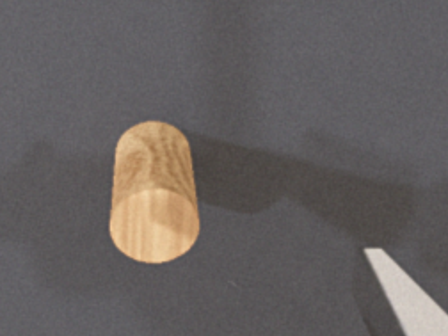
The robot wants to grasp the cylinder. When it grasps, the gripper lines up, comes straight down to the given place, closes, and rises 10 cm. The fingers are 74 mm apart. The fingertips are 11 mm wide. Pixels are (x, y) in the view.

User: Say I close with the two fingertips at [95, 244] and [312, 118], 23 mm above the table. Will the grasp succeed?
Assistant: Yes.
